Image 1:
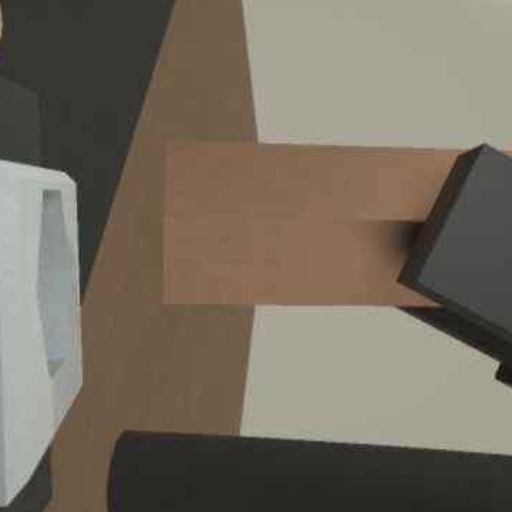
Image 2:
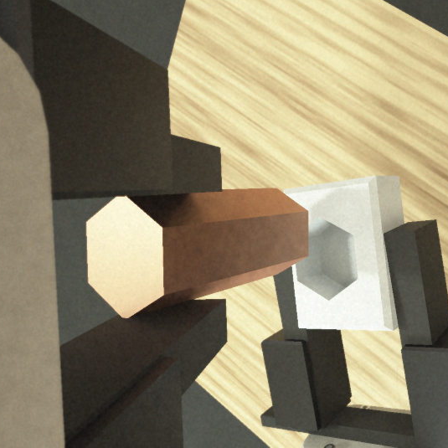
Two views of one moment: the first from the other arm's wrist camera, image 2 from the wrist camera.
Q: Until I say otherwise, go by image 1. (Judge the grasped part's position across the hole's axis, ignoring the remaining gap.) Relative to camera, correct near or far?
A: Near
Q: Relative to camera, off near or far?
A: Far
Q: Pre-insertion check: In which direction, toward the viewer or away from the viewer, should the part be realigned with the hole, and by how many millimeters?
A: Toward the viewer, 12.2 mm
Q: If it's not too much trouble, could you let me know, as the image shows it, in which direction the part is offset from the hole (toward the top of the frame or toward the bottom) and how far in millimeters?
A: Toward the top of the frame, 8.2 mm
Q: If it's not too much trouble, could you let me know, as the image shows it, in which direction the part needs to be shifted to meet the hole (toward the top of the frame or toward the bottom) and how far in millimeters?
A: Toward the bottom of the frame, 8.2 mm
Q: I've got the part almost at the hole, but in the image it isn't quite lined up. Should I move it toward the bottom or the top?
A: bottom
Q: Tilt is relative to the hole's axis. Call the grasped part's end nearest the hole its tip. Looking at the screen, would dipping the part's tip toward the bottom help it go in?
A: Yes
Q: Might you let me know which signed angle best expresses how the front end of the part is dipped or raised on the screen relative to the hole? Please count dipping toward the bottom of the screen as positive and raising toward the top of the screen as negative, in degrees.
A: -3°
